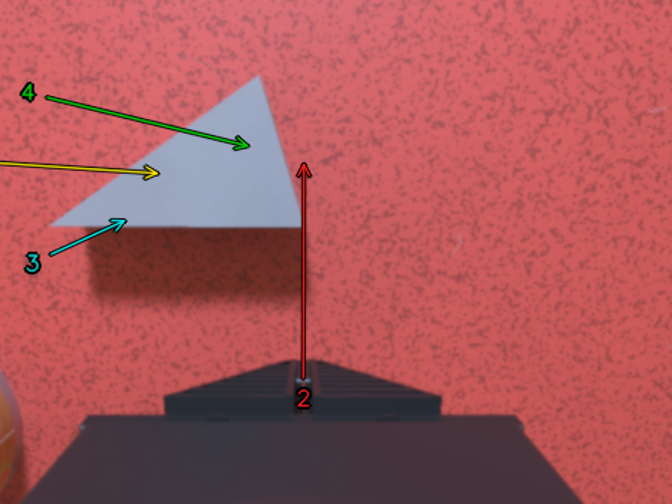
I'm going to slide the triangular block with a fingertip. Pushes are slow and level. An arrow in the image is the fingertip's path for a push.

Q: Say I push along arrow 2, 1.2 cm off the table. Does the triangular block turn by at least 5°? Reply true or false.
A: true
